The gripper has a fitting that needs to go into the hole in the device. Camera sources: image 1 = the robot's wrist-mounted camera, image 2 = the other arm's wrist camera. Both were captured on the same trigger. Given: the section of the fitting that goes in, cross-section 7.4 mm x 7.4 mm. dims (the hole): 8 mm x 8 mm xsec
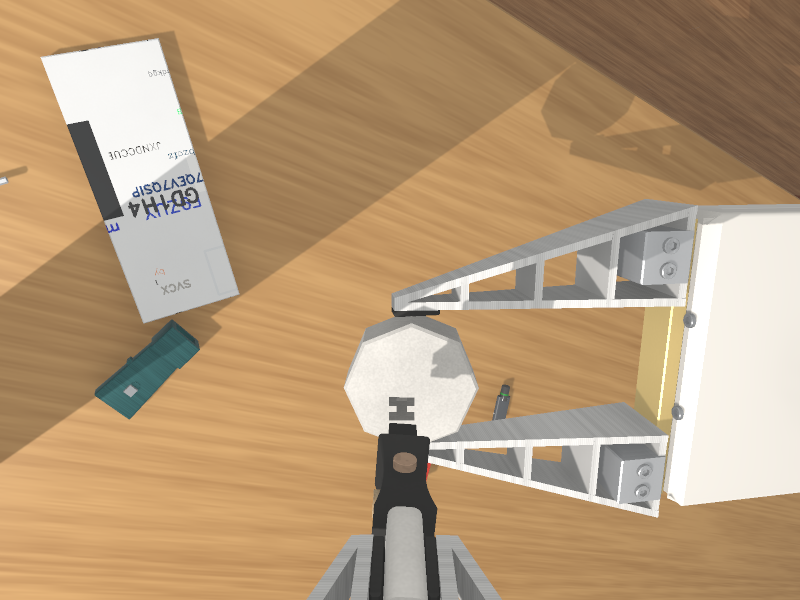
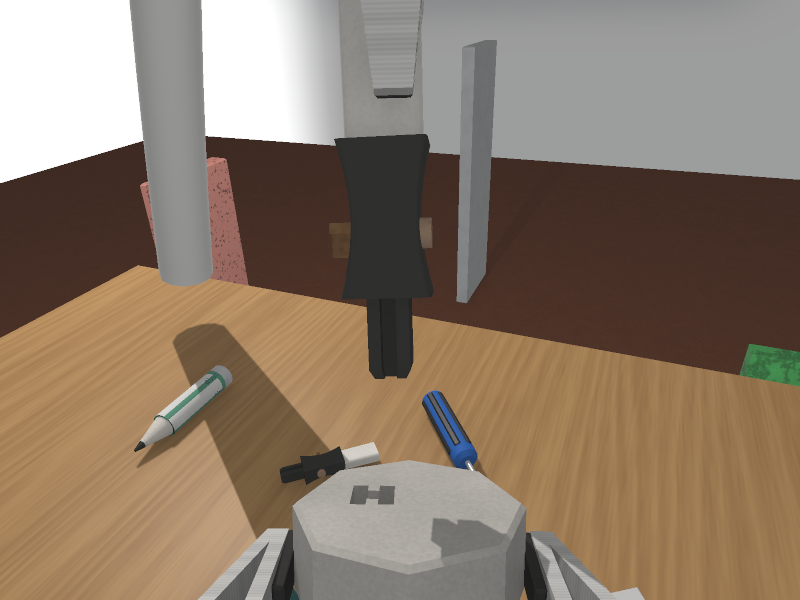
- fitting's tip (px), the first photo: (401, 432)
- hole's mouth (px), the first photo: (401, 408)
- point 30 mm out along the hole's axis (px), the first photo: (401, 457)
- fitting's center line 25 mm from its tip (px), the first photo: (402, 486)
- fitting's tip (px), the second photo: (392, 374)
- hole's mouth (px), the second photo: (373, 494)
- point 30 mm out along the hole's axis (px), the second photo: (372, 336)
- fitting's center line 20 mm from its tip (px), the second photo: (388, 266)
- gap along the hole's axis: 0.0230 m
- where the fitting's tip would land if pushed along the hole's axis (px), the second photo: (392, 495)
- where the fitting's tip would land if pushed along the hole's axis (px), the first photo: (402, 398)
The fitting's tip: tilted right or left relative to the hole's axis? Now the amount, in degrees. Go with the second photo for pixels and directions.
2.0° right
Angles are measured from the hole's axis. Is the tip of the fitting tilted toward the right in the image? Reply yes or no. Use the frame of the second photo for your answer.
yes
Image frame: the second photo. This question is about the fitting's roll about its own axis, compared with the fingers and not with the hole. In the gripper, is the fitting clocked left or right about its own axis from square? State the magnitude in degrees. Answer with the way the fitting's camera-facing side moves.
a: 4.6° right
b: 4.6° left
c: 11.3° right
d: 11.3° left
b
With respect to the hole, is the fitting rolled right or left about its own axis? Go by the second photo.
left
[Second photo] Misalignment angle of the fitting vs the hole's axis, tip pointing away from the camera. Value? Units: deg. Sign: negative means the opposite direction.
0.6
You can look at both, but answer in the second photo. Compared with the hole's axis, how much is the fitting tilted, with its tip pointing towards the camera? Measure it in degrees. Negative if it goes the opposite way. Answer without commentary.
-0.6
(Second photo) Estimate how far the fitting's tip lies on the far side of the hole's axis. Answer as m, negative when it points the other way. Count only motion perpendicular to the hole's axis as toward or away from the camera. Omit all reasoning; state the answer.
-0.0003
